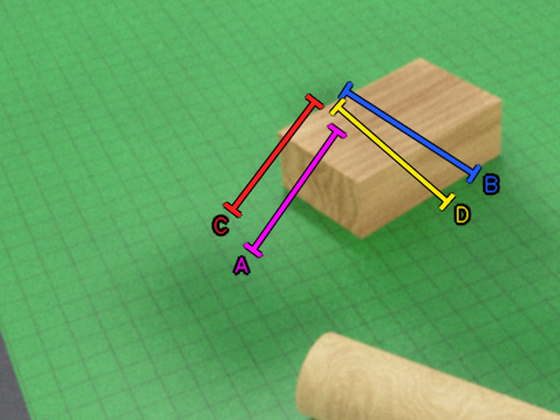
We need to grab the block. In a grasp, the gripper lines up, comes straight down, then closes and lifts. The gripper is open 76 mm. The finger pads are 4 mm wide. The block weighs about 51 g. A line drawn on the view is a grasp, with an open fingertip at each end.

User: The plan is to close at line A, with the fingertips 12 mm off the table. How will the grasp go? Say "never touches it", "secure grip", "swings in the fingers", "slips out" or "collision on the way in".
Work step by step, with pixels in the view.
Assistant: Open fingertips: (253, 250) and (337, 130)
Way in: a finger hits the block at (340, 104).
Answer: collision on the way in
